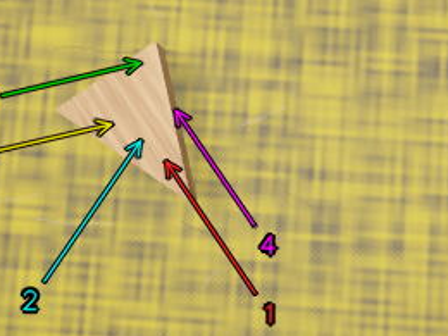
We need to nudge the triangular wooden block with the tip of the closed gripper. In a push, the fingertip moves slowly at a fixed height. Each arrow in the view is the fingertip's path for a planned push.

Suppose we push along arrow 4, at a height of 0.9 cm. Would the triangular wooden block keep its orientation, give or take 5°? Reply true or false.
true
